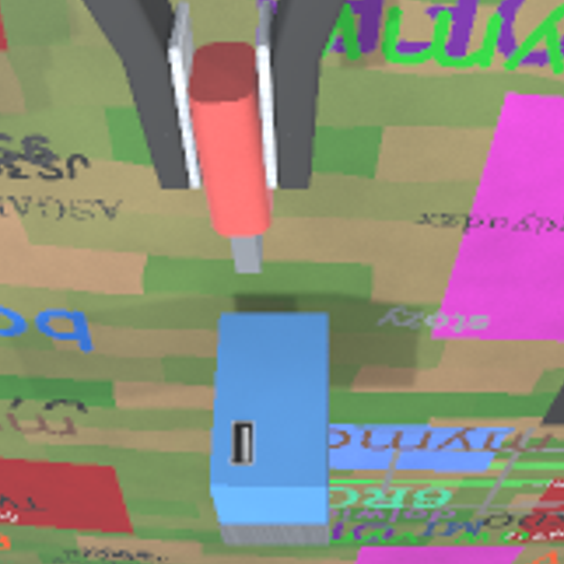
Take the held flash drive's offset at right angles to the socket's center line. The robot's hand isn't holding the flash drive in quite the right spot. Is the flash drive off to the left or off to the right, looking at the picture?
It's off to the right.
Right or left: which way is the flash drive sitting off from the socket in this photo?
right
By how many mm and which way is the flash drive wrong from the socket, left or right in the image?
7.9 mm right
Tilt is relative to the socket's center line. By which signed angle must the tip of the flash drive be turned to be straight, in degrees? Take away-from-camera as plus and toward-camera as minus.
+3°
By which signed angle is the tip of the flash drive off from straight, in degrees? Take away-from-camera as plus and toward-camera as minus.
-3°
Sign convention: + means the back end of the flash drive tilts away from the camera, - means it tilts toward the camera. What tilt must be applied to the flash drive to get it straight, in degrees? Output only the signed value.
-3
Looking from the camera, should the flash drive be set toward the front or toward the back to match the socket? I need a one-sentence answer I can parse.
It should be set toward the back.
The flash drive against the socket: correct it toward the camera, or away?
away
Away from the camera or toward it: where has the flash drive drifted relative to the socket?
Toward it
